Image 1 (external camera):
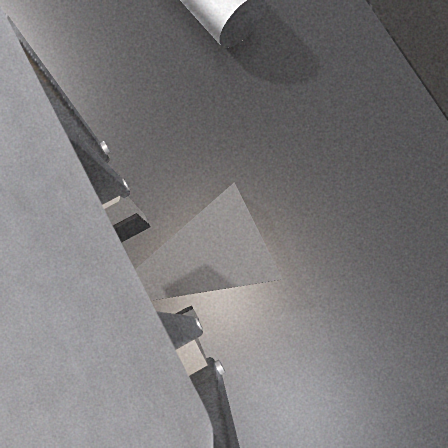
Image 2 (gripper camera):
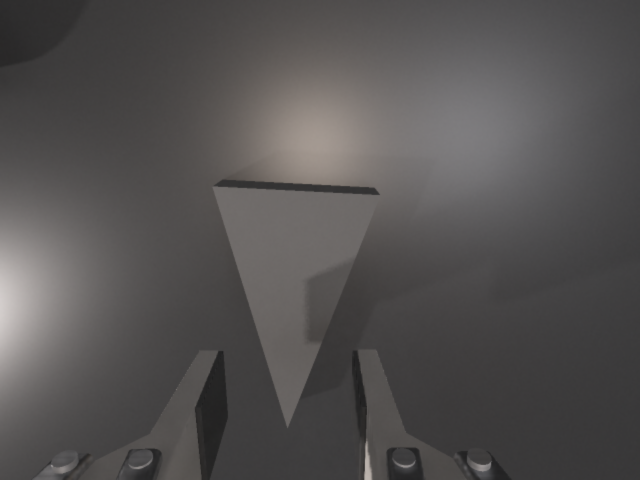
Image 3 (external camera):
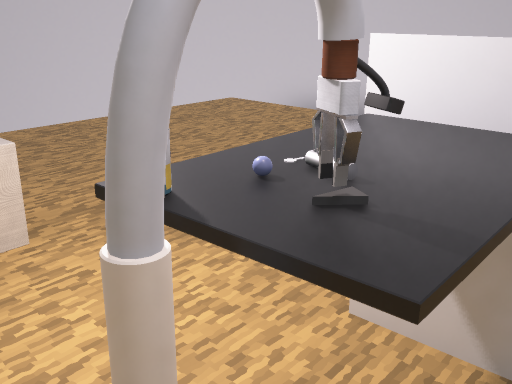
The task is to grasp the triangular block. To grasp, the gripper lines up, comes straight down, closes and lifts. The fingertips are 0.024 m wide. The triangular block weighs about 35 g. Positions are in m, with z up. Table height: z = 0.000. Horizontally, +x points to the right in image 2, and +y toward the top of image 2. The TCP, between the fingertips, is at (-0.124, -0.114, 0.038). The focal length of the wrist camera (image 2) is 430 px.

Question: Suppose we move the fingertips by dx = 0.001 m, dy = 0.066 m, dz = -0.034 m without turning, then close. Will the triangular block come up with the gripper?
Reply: No.

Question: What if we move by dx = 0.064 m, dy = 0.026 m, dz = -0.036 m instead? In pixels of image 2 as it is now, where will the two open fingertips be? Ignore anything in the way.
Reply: (411, 266) and (514, 266)
